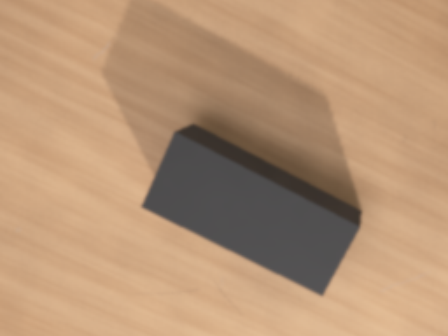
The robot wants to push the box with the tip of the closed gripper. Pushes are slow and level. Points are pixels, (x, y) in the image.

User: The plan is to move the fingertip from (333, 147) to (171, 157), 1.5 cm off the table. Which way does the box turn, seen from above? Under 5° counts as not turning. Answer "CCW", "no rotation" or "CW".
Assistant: CCW
